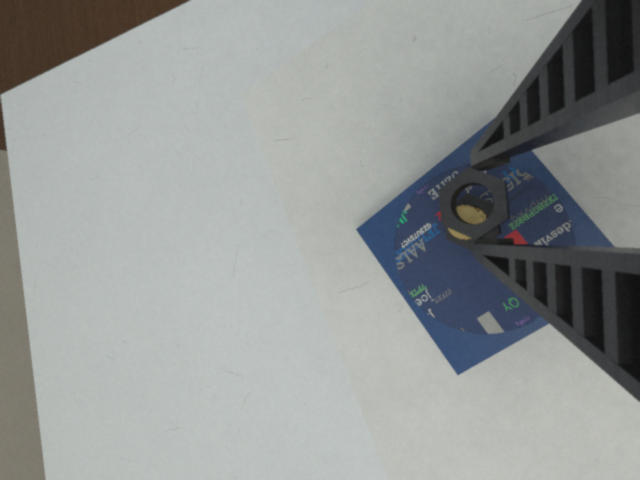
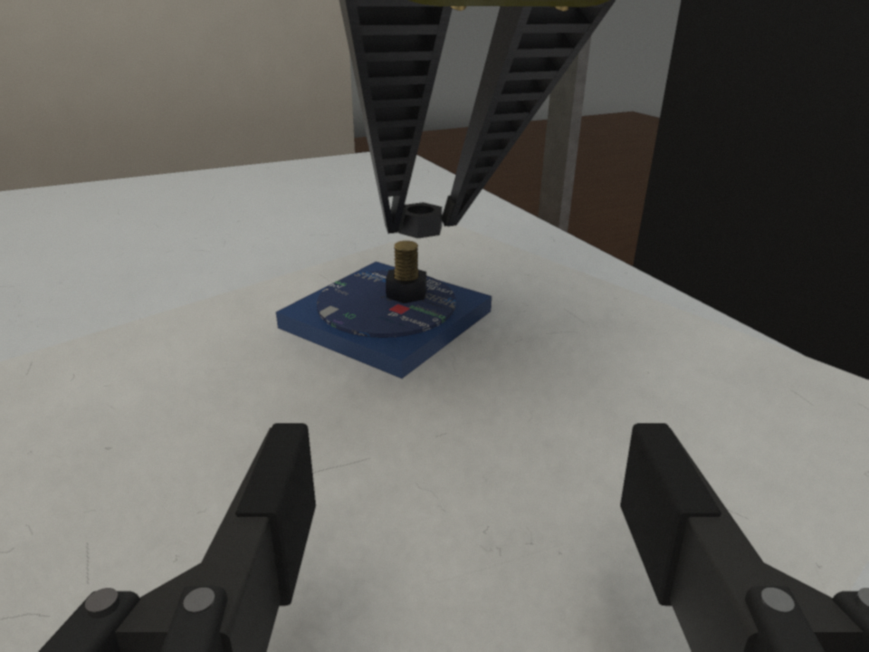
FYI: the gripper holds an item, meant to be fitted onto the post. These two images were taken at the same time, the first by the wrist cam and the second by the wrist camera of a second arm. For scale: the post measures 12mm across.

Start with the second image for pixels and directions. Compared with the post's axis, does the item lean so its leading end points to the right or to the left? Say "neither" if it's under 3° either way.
neither

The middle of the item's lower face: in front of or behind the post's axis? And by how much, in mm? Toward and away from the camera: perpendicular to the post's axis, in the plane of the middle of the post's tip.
In front, 3.2 mm

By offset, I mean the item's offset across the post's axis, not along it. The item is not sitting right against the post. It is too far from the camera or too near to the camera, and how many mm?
Too near to the camera, by 3.2 mm.
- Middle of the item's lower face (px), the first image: (476, 204)
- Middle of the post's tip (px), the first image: (463, 222)
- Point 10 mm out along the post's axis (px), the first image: (459, 222)
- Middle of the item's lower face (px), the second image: (420, 230)
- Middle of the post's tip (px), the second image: (406, 244)
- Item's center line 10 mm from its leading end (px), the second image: (420, 209)
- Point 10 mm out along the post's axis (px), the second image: (405, 224)
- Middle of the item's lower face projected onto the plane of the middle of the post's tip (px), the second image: (420, 246)
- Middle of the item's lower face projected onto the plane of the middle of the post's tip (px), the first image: (479, 205)
